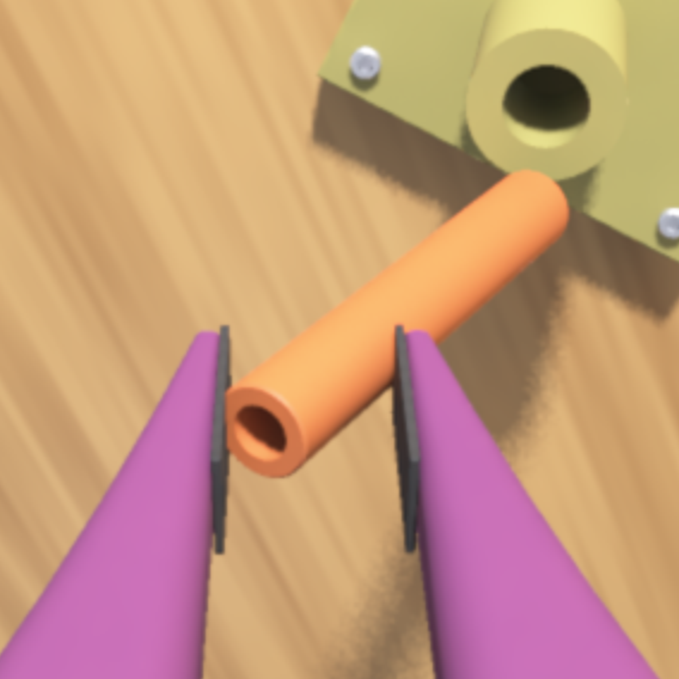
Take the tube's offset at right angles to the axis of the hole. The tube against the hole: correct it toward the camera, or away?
toward the camera
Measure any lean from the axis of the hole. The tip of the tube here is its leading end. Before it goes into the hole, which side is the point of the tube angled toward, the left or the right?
It's angled toward the right.
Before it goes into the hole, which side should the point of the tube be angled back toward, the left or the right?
It should be angled back toward the left.
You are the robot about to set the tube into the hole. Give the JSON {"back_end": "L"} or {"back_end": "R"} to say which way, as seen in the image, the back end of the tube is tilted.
{"back_end": "L"}
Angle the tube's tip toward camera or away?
toward
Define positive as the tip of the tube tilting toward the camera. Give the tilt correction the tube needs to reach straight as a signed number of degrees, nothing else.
2
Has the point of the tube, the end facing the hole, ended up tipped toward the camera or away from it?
Away from it
